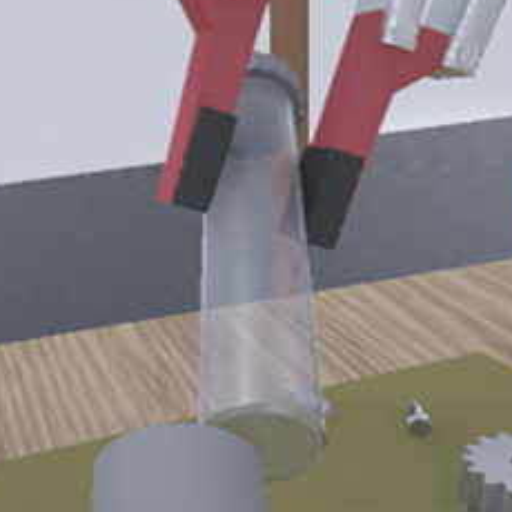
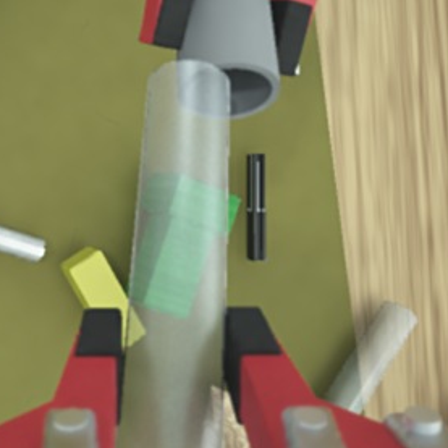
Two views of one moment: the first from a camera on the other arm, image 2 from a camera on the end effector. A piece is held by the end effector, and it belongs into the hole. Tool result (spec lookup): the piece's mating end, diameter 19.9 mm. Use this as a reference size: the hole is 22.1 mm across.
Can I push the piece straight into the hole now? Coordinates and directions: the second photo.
No. Swing the piece's tail end 5° to the right, pivoting on its leading end. Shift the piece 9.7 mm to the right and 9.5 mm away from the viewer. Then guide it straight in.
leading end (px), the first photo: (261, 448)
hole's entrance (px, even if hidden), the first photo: (176, 472)
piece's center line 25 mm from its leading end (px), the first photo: (257, 333)
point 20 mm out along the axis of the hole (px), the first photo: (171, 374)
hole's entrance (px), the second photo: (228, 93)
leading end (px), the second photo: (188, 82)
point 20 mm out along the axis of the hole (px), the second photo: (234, 162)
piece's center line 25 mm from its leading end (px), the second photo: (183, 174)
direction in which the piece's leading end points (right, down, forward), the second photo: [0.08, -0.89, 0.44]
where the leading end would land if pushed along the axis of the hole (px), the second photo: (188, 75)
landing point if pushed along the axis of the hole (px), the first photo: (262, 459)
